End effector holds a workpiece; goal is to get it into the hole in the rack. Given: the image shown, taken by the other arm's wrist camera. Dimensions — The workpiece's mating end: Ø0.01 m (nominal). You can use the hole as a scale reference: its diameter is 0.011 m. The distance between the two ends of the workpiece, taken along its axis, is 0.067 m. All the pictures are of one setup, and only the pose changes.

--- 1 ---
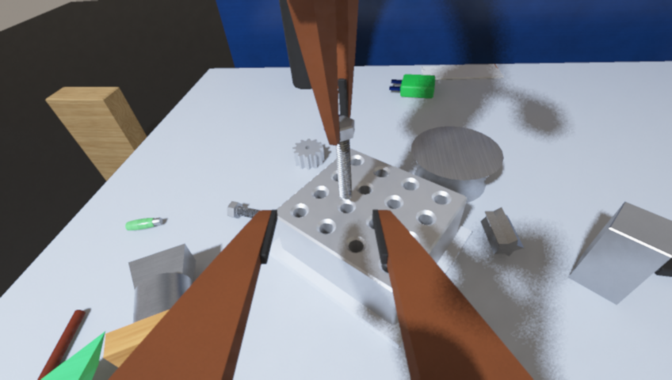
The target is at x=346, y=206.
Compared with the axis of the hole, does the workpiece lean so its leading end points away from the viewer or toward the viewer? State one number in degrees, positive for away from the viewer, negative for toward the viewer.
0
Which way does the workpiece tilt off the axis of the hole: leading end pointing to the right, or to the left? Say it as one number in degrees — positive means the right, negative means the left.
0
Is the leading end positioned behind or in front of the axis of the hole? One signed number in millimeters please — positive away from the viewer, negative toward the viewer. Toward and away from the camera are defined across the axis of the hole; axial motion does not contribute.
0.0
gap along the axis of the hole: 11.8 mm

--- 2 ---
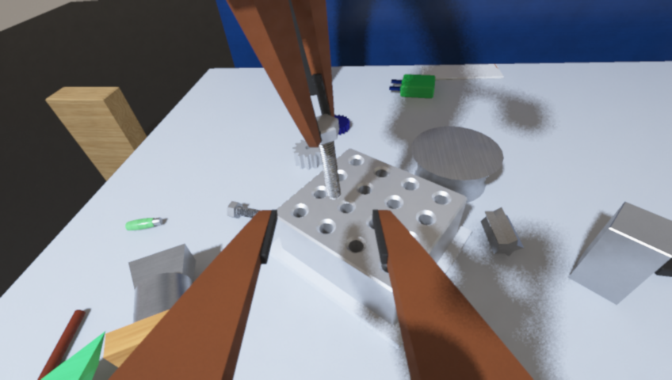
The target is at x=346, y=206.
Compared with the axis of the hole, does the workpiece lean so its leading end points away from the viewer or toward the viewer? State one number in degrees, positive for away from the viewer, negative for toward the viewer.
+7
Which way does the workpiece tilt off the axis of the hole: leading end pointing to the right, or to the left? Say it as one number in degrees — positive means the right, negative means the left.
+2
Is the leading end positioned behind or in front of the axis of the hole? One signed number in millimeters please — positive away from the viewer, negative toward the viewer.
-9.1
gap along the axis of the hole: 23.6 mm

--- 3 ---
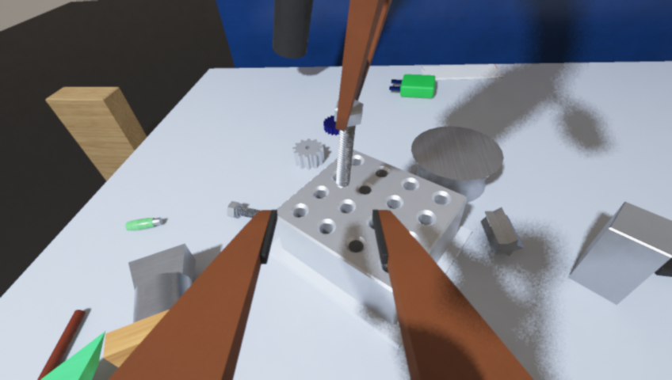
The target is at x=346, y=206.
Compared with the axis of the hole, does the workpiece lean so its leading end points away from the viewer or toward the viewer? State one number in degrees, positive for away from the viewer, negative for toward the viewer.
+5
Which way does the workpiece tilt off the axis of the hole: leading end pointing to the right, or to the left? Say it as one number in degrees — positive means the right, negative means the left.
-6
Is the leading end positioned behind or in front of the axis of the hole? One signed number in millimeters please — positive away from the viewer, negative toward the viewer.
-4.1
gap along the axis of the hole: 29.3 mm

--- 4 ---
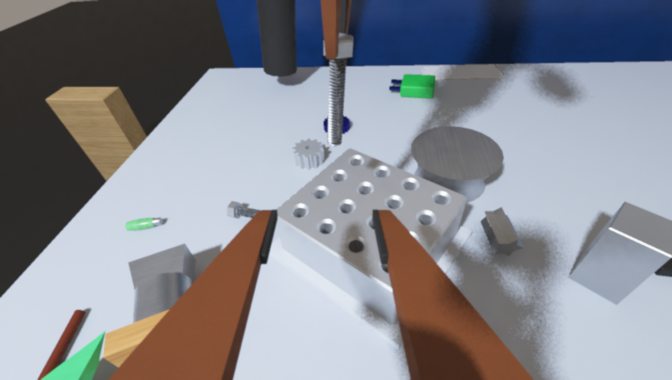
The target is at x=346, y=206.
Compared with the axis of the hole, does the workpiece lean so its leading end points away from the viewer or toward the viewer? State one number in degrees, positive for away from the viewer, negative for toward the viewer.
-4
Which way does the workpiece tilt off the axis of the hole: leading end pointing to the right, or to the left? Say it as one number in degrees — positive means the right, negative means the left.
-6
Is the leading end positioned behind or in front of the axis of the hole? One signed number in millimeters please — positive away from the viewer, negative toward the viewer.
+1.9
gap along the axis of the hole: 61.5 mm

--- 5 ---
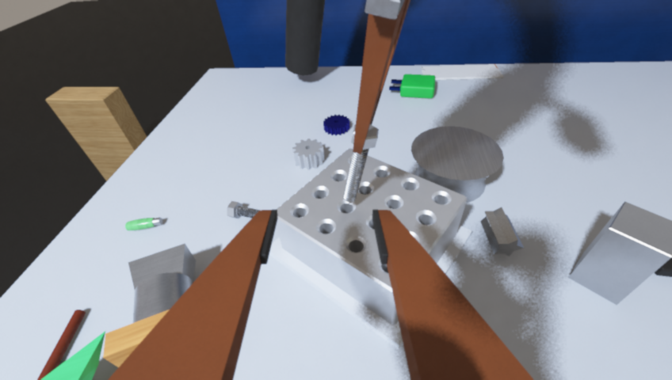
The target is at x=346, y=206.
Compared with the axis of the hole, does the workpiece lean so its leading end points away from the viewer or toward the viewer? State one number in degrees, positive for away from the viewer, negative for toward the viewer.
+4
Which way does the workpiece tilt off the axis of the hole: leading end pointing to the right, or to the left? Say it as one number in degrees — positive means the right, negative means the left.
-11
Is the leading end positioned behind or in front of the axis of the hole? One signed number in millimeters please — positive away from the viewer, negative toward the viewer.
-1.4
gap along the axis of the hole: 10.0 mm

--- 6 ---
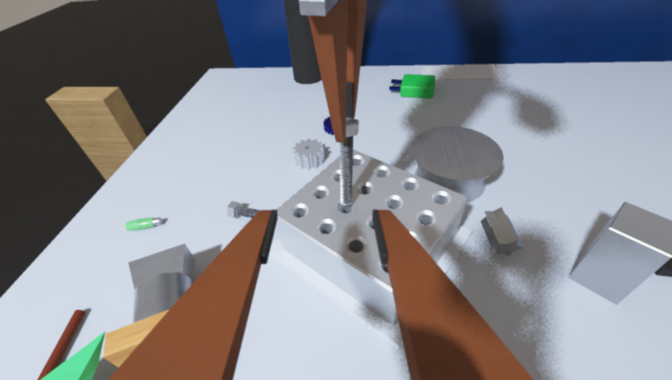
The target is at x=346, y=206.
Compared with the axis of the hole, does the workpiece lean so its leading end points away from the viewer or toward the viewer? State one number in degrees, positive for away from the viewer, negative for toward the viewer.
-15
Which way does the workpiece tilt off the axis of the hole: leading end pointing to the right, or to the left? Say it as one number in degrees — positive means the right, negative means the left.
-4
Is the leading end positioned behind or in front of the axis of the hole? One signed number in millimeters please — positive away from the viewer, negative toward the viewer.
+1.6
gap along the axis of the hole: 3.2 mm

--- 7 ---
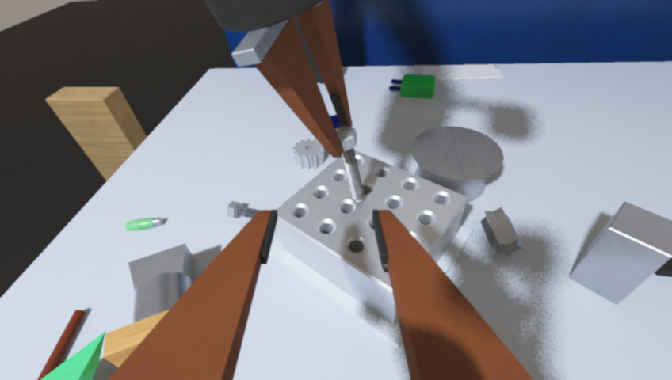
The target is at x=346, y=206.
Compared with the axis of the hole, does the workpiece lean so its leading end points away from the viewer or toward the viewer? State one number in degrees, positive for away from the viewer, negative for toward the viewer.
+3
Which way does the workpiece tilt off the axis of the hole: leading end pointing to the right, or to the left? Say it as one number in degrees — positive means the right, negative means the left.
+8
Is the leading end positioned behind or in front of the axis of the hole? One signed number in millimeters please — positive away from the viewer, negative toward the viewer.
+7.4
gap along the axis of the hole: 2.2 mm

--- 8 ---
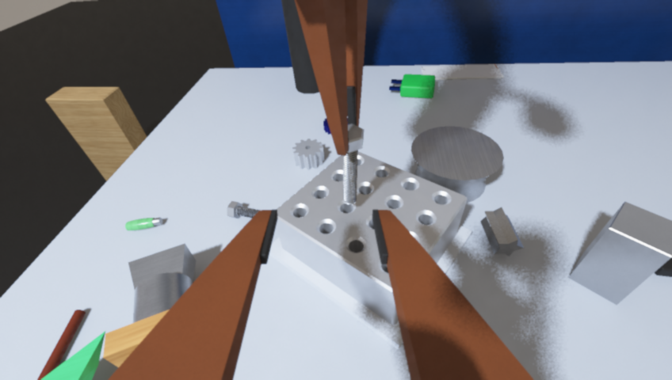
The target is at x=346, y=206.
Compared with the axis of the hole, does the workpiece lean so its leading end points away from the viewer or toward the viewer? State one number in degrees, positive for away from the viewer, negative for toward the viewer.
+6
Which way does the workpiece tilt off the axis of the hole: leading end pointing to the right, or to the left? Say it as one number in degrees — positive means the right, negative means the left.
-2
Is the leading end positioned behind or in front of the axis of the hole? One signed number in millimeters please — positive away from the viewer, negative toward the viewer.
-4.8
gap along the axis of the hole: 12.3 mm
